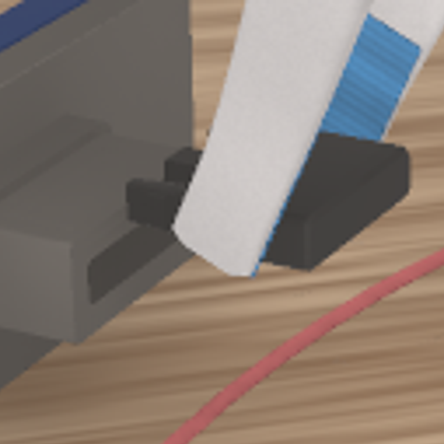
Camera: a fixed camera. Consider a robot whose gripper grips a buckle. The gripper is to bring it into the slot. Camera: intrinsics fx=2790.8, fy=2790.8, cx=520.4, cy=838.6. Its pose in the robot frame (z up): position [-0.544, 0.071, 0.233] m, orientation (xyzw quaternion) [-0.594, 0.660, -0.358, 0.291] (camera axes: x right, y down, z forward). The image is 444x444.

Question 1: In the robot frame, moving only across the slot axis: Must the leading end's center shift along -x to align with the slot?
Yes
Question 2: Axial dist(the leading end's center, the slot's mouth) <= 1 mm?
Yes
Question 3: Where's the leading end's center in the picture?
(173, 171)
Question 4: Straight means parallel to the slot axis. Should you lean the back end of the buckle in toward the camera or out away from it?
away
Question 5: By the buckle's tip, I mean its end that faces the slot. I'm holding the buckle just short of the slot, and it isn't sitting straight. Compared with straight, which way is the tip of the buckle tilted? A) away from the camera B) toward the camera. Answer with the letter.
A
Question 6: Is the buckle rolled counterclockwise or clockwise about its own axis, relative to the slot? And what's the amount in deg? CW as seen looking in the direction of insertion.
0°
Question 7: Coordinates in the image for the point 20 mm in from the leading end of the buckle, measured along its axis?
(273, 191)
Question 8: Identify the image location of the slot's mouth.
(140, 245)
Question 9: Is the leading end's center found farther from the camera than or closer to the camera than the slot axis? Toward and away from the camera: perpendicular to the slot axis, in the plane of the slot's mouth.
Farther
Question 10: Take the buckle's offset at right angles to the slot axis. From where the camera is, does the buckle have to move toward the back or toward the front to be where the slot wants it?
front
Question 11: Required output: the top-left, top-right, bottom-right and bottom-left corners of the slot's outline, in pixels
(87, 262), (189, 187), (191, 230), (89, 307)
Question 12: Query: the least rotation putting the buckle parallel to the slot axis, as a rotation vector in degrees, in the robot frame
[1, -1, 2]
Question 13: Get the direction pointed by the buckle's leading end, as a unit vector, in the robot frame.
[0.51, 0.86, -0.02]
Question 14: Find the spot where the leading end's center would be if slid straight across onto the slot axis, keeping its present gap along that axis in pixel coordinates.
(144, 246)
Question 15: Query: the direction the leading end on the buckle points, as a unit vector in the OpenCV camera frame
[-0.92, -0.25, 0.32]
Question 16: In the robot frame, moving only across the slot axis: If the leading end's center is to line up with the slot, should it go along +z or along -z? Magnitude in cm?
0.98 cm -z
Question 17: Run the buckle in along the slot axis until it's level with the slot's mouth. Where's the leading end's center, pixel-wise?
(170, 170)
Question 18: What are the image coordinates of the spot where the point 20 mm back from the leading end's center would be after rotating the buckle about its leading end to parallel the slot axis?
(275, 192)
